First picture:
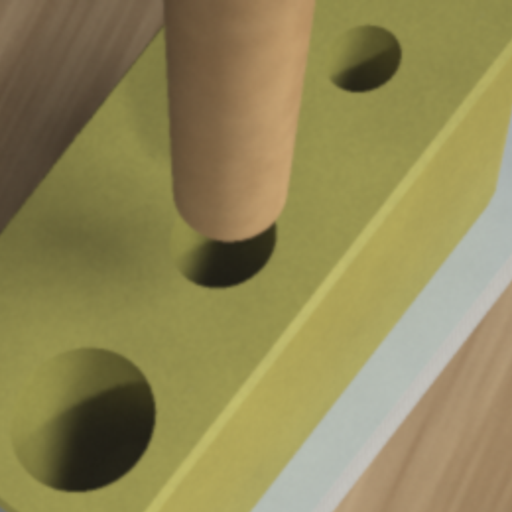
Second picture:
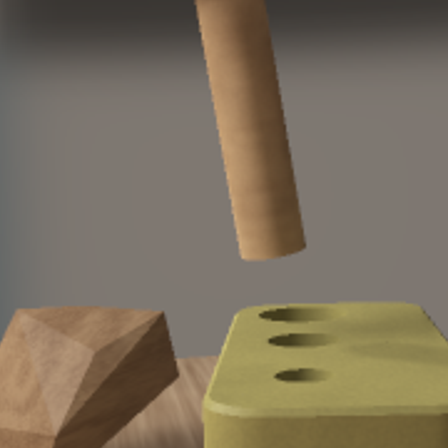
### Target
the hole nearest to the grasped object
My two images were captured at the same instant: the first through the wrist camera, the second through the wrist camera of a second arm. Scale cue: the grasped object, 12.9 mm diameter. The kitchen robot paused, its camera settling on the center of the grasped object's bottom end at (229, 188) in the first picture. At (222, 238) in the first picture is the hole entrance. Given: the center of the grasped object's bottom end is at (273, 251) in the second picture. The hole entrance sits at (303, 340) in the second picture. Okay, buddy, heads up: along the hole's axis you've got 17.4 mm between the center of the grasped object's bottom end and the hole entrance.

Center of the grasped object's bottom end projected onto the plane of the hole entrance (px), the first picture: (248, 265)

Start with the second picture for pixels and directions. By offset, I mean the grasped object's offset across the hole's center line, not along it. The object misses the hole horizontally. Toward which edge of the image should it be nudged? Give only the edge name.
right

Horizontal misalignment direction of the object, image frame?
left

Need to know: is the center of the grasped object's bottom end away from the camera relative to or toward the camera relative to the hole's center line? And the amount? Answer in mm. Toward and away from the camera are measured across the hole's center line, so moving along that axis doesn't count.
Away, 1.3 mm

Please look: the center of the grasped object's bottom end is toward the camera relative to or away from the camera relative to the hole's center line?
Away
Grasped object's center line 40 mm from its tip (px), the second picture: (238, 48)
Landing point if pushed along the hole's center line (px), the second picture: (276, 339)
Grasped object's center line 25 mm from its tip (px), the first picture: (237, 22)
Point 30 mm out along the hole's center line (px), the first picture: (179, 84)
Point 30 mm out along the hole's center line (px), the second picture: (298, 186)

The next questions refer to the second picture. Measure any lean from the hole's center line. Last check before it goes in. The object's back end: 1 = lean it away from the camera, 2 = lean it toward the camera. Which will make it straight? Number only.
1

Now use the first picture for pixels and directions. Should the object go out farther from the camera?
Yes

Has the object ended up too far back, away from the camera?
No
